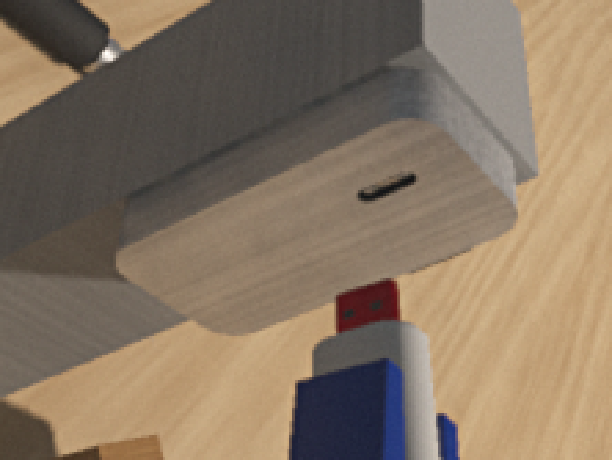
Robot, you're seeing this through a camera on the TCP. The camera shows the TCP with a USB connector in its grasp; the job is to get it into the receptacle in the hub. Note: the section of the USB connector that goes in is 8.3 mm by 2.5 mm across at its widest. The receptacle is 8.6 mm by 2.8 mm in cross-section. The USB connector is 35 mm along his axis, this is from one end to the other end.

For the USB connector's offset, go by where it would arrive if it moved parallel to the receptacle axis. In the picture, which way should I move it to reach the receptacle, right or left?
right

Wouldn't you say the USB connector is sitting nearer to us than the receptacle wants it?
No

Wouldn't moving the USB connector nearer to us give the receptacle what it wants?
Yes

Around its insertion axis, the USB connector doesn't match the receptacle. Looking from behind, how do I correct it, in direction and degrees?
Counter-clockwise by 7.2°

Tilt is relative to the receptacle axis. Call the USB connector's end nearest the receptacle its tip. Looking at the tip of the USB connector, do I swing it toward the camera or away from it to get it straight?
Away

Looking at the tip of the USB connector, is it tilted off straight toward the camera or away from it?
Toward
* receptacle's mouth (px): (386, 187)
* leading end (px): (366, 289)
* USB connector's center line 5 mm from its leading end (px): (368, 326)
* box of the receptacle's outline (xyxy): [357, 171, 416, 202]
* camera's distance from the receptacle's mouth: 13.0 cm
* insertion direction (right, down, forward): [0.00, -0.81, 0.58]
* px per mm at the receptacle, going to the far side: 5.1
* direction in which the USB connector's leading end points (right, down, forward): [-0.06, -0.86, 0.51]
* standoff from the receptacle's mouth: 14.3 mm
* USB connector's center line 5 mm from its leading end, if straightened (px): (365, 325)
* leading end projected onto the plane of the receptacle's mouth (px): (367, 195)
